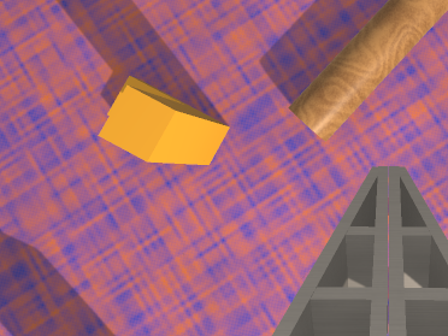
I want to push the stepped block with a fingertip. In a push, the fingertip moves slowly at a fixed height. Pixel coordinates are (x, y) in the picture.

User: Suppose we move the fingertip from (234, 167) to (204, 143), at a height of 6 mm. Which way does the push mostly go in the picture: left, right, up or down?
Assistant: left

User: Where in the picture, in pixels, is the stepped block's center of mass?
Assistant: (169, 126)

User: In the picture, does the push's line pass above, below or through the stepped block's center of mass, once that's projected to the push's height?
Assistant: Through it

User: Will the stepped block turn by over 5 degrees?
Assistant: No.
